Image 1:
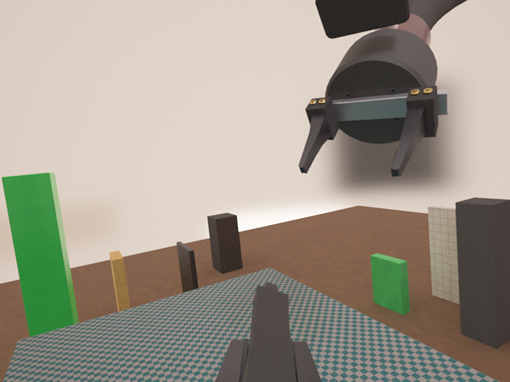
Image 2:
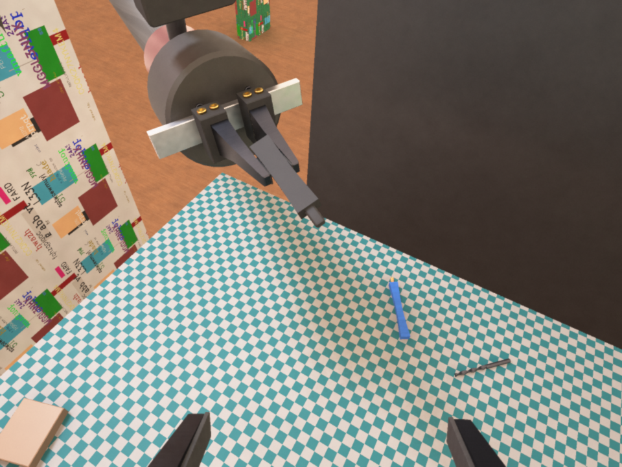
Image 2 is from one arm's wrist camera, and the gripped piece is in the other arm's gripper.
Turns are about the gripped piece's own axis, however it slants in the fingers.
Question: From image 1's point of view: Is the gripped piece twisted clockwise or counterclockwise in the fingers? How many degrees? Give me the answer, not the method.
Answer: clockwise, 17°

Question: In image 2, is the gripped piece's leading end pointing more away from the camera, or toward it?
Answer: toward

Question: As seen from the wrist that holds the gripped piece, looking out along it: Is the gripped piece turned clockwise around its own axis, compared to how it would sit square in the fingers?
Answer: yes

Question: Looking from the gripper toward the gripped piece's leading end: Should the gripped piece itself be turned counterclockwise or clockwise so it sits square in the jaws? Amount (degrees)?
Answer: counterclockwise, 17°
